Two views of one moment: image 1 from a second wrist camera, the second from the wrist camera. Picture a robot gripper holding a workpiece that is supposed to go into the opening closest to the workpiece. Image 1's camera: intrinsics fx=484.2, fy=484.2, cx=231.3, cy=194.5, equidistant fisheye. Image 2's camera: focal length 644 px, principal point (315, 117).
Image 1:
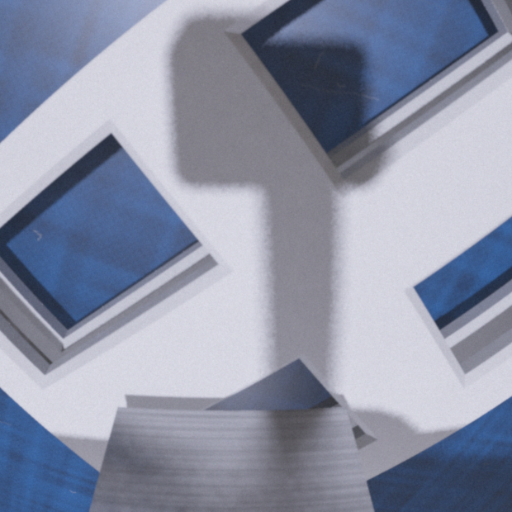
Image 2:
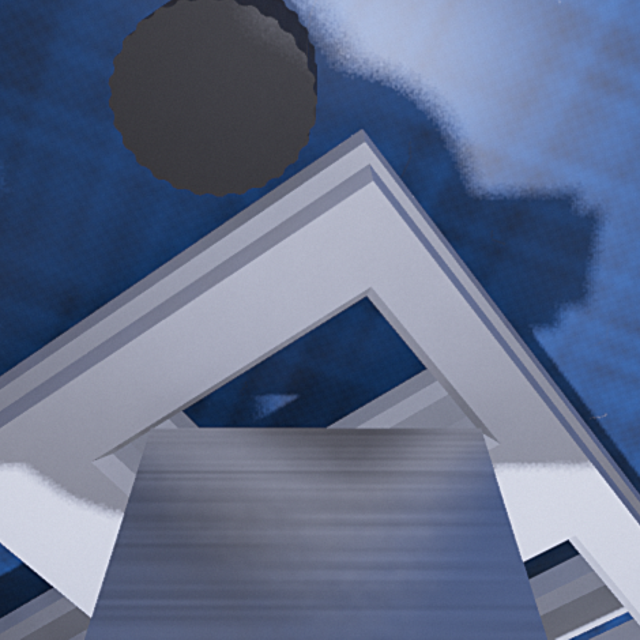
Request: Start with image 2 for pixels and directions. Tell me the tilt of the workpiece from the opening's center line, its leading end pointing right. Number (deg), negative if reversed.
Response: 0

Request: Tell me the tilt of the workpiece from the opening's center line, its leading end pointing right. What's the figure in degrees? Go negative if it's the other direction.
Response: 0

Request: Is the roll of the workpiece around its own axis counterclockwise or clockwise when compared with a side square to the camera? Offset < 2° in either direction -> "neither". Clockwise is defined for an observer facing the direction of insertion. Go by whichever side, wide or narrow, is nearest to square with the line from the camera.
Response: neither

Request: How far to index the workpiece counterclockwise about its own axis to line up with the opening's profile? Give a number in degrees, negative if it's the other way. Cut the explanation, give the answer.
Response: 36

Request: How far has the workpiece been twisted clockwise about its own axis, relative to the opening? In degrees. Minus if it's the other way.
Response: 36

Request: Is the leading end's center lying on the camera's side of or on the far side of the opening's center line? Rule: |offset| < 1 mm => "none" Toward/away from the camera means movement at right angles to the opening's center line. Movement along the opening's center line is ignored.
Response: Far side

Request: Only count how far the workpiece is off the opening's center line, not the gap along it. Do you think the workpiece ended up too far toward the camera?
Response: No
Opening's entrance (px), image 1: (245, 451)
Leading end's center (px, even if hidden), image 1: (231, 452)
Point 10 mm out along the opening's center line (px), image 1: (246, 483)
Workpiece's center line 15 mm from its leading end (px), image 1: (231, 504)
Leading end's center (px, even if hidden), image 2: (315, 499)
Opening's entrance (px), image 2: (294, 452)
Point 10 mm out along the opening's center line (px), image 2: (292, 509)
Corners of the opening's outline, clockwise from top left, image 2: (109, 464), (367, 303), (482, 441), (233, 579)
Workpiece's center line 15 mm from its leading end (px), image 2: (315, 599)
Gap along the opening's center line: 4 mm
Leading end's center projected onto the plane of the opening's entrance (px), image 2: (315, 475)
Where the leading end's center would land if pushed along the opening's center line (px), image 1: (231, 439)

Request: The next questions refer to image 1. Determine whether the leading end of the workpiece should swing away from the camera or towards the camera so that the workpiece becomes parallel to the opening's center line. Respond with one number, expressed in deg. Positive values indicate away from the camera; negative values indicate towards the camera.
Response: 0
